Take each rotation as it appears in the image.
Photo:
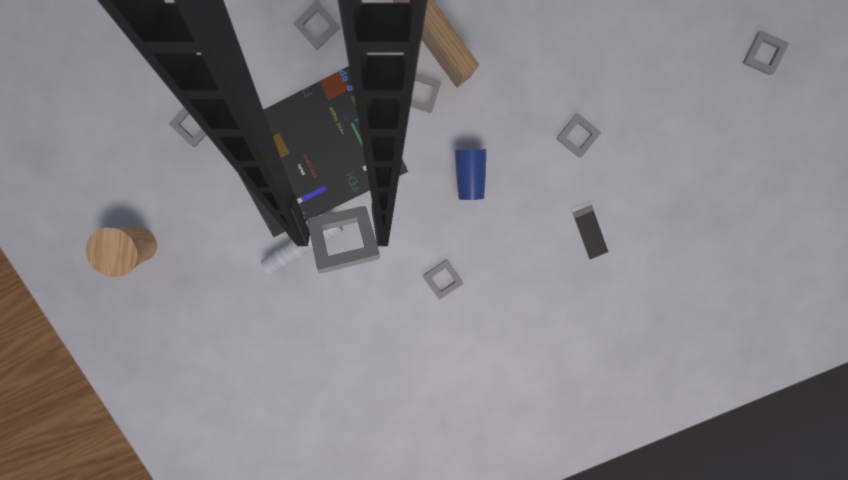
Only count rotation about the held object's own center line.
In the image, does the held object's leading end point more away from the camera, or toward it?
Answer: Away
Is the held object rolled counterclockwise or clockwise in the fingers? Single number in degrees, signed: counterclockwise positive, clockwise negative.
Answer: 17
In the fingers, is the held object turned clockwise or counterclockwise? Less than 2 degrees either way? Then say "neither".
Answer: Counterclockwise
